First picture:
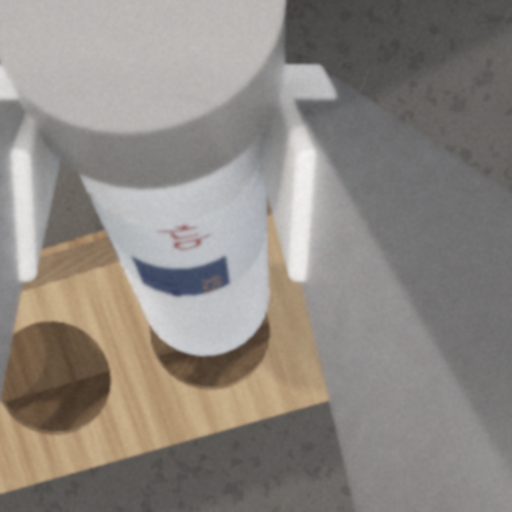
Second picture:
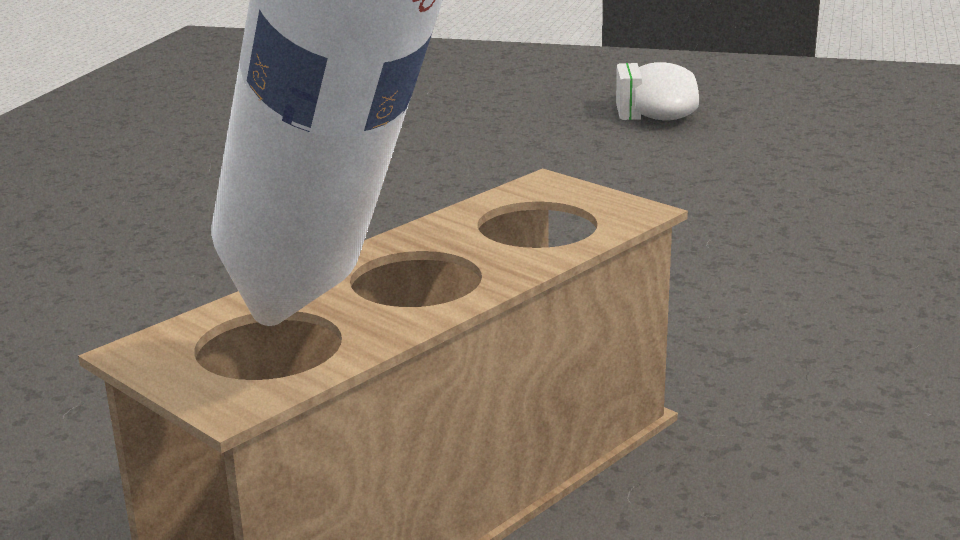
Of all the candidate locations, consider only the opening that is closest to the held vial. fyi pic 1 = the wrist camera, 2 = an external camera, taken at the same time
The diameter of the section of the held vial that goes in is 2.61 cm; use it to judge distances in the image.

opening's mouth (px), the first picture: (209, 331)
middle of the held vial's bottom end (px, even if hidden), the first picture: (212, 322)
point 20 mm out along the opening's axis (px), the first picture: (207, 359)
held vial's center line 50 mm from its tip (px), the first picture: (194, 248)
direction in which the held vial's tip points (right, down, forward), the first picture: [0.12, 0.43, 0.89]
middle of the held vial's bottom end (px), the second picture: (268, 311)
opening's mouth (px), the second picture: (268, 343)
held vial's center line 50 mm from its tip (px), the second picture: (312, 132)
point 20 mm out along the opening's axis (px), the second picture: (258, 250)
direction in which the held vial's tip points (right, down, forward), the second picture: [-0.27, 0.60, 0.75]
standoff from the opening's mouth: 9.4 mm
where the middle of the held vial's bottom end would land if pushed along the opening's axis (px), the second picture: (273, 355)
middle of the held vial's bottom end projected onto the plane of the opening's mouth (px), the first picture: (213, 311)

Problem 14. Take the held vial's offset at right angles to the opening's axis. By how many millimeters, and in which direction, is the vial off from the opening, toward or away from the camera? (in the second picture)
5.1 mm toward the camera

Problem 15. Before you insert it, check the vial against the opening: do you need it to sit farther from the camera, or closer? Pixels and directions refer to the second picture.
Farther

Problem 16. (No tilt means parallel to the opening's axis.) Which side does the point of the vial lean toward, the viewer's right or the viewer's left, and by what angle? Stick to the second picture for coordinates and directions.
The viewer's left, 11°

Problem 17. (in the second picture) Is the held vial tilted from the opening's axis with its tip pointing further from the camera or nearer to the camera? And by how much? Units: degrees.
further, 30°

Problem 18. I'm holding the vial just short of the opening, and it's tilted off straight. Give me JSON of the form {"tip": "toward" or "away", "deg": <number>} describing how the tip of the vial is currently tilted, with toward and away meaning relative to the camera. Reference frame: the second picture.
{"tip": "away", "deg": 30}

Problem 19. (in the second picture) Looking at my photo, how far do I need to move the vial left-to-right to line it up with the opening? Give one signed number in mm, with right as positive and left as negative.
-0.6 mm

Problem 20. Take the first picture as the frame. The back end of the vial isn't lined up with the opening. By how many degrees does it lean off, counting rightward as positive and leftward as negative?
-5°
